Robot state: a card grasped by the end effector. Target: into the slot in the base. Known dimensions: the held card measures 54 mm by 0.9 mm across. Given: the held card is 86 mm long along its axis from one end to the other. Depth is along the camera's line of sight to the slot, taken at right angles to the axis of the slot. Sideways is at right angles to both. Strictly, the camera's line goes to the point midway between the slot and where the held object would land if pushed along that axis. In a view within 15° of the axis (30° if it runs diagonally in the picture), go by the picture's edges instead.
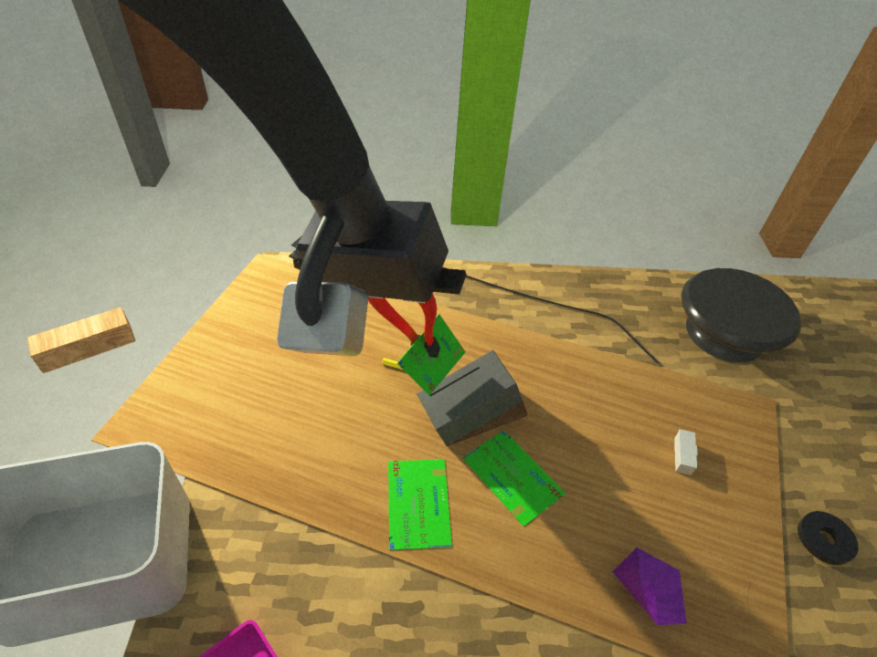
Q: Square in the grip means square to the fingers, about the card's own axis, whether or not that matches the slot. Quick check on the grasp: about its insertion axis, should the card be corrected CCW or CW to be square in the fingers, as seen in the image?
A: CCW
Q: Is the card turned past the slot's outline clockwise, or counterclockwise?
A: counterclockwise
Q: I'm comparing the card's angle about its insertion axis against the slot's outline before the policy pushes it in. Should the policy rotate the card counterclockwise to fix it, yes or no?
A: No.
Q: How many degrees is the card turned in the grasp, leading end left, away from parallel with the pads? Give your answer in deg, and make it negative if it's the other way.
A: 1
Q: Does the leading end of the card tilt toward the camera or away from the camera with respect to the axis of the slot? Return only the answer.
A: Away
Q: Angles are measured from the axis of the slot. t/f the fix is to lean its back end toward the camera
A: false
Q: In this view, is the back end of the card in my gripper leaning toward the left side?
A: Yes
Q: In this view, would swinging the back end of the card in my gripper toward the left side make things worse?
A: Yes
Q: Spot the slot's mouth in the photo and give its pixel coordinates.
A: (454, 381)
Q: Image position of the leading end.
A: (447, 373)
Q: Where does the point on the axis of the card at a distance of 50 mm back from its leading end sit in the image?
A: (431, 354)
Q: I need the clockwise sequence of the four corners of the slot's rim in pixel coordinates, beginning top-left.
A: (429, 394), (478, 366), (479, 368), (430, 396)
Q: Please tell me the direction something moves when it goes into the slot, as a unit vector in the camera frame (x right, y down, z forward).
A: [0.28, 0.55, 0.79]
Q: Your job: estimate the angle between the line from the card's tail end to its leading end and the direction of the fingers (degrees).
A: 9°
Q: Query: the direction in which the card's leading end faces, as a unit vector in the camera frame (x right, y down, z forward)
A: [0.31, 0.41, 0.86]
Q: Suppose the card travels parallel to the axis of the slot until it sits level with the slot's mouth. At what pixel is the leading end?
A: (452, 382)
